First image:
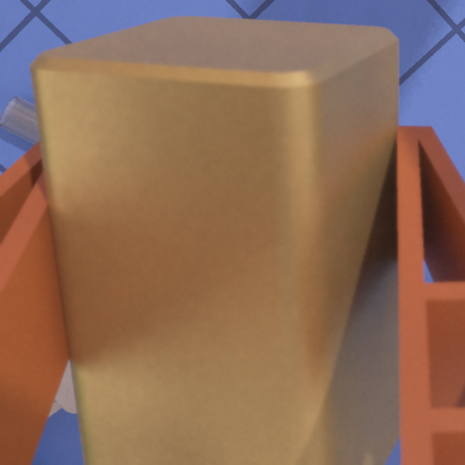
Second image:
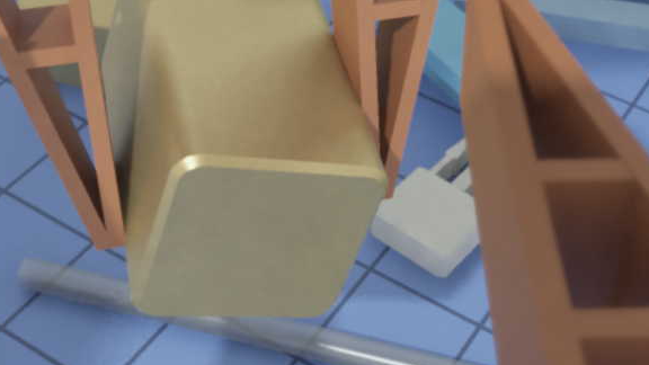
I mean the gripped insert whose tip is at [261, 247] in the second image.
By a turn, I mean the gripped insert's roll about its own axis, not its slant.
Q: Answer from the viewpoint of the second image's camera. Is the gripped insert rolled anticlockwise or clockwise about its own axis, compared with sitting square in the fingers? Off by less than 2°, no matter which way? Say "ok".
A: Clockwise

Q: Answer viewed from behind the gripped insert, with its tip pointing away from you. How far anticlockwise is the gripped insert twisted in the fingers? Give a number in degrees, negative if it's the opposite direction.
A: +18

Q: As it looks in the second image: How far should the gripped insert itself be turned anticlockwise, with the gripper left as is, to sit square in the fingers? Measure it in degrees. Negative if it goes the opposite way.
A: +18

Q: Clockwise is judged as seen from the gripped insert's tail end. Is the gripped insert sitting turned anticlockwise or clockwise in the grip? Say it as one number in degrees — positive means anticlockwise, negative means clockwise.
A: +18
